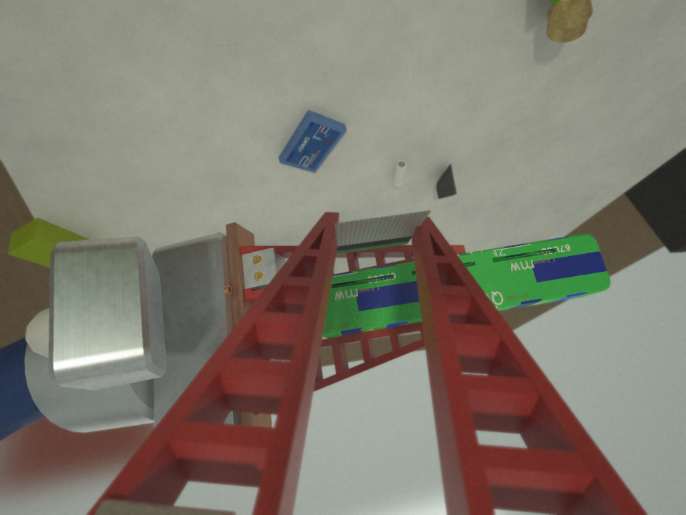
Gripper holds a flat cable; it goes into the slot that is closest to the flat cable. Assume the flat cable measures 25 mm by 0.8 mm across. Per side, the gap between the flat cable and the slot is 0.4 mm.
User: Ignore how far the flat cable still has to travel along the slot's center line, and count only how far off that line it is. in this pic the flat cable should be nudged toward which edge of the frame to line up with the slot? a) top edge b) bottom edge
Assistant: b
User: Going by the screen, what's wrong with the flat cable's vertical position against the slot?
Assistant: It's high
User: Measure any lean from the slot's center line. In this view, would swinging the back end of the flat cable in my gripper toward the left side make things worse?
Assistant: No
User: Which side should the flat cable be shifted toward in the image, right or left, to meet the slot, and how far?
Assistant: Left, 3.1 mm
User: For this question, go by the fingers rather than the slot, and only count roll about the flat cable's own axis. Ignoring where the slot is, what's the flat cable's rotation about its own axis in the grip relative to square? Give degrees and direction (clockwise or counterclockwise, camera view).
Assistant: 12° counterclockwise
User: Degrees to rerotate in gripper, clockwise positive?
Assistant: +12°
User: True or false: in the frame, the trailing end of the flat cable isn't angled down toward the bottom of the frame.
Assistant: False
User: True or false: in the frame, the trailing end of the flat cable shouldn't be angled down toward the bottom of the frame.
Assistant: True
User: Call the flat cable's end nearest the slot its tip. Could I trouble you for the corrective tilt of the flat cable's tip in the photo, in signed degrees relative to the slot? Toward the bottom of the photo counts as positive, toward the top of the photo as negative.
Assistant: +3°
